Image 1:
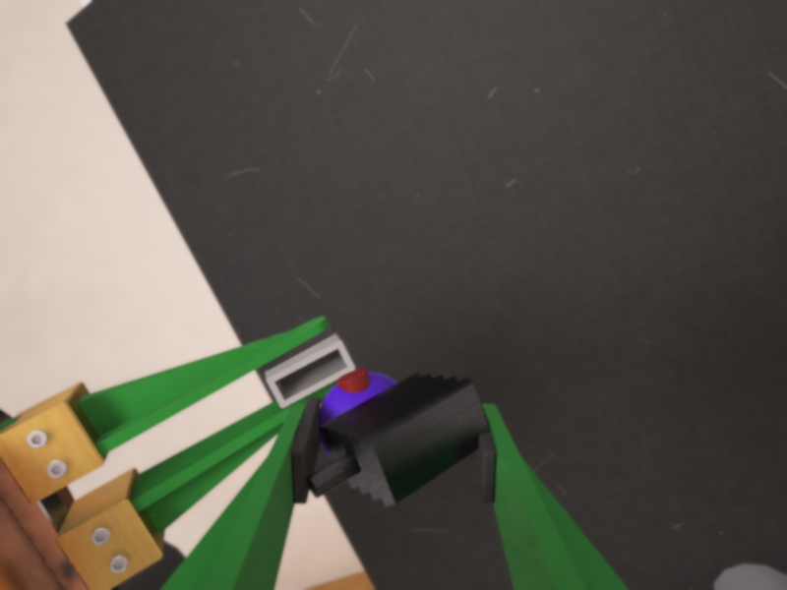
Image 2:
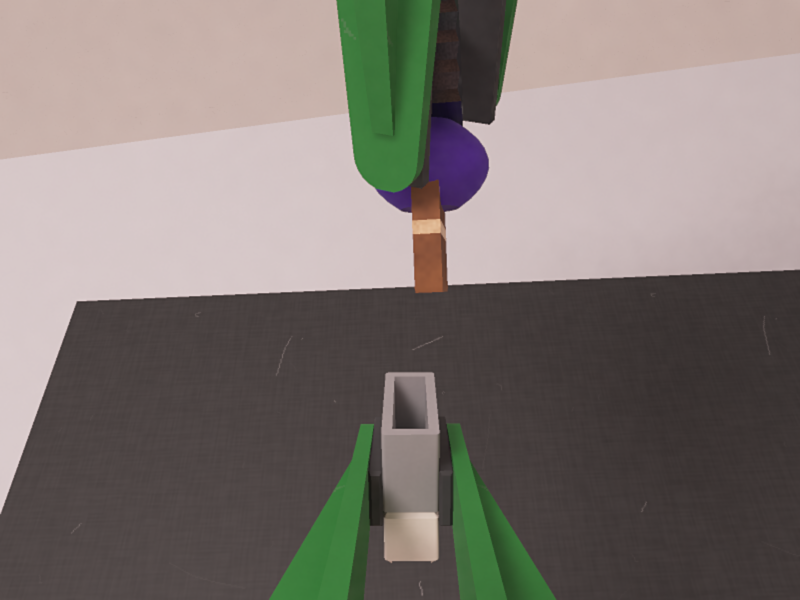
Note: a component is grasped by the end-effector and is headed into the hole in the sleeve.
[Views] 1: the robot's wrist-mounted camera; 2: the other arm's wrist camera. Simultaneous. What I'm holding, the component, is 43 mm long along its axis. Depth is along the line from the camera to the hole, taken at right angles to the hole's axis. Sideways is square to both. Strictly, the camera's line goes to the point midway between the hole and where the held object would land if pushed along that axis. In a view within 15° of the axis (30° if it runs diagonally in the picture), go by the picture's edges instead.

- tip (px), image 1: (327, 409)
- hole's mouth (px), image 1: (311, 374)
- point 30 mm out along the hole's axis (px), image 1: (326, 411)
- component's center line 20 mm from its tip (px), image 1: (368, 421)
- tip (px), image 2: (432, 292)
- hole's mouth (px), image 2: (410, 400)
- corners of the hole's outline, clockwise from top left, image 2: (394, 376), (425, 376), (428, 428), (392, 429)
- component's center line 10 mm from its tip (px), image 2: (430, 226)
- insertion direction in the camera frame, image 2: [0.01, 0.95, 0.32]
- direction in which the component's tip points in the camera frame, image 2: [0.04, 1.00, 0.00]
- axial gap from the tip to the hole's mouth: 1.86 cm
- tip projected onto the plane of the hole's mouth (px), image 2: (432, 400)
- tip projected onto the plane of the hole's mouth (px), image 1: (317, 386)

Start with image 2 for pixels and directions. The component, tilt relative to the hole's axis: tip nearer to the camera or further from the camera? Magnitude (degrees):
18° nearer

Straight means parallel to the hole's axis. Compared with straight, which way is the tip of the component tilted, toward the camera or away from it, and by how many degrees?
Toward the camera, 18°

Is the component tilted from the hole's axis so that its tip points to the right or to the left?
right

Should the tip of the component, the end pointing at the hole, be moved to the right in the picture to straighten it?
No

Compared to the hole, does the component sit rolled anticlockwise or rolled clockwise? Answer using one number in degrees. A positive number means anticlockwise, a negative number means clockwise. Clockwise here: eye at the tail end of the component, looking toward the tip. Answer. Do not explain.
-6

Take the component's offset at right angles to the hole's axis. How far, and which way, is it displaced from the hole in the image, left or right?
3.6 mm right

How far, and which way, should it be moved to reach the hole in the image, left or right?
3.6 mm left

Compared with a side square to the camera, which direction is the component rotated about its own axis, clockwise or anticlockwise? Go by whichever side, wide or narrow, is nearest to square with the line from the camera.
clockwise

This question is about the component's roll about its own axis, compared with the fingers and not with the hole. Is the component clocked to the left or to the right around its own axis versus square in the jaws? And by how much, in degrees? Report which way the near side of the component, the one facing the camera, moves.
23° right
